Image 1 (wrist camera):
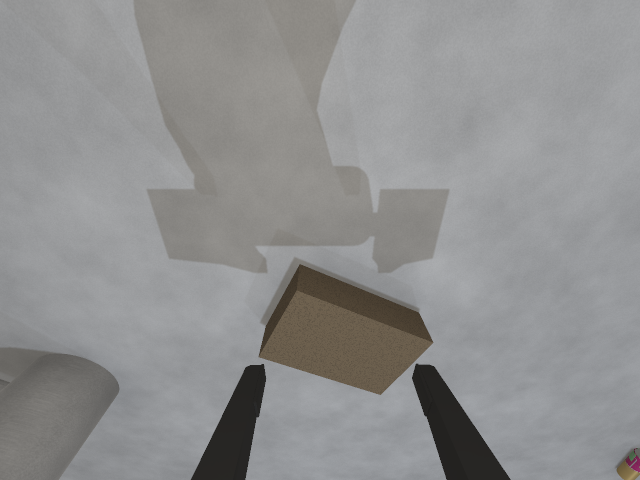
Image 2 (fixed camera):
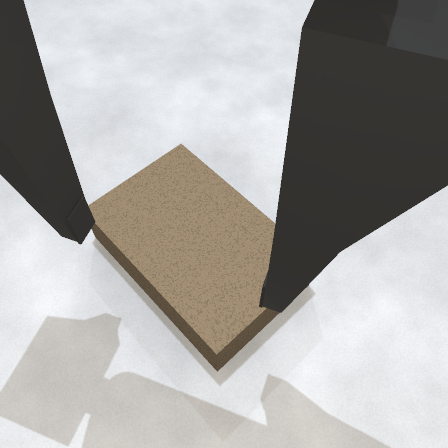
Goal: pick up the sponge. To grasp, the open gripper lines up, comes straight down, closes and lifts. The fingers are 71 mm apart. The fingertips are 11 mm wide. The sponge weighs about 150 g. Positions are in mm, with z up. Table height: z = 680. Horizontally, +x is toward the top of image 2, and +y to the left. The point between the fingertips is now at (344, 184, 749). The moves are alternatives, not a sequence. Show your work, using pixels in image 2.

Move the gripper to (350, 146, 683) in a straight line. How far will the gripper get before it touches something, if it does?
Path of the gripper's tip: (172, 262) to (261, 311)
Height above the table: 69 mm to 3 mm
After 48 mm, a finger hits the sponge at (157, 280).
Answer: About 48 mm

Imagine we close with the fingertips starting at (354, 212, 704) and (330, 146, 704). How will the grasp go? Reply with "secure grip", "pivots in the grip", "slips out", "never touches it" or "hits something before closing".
Open fingertips: (122, 286) and (266, 338)
Their height above the table: 24 mm
Way in: clear.
The fingers overlap it by 5 mm from their tips.
They meet a corner or a slope.
That's too steep for friction to hold.
Answer: slips out

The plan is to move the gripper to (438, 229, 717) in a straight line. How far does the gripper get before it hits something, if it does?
Path of the gripper's tip: (172, 262) to (106, 134)
Height above the table: 69 mm to 37 mm
Nothing is in the way.
Answer: All the way

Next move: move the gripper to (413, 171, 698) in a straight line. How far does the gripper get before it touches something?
Path of the gripper's tip: (172, 262) to (211, 193)
Height above the table: 69 mm to 18 mm
After 70 mm, a finger hits the sponge at (139, 191).
Answer: About 70 mm
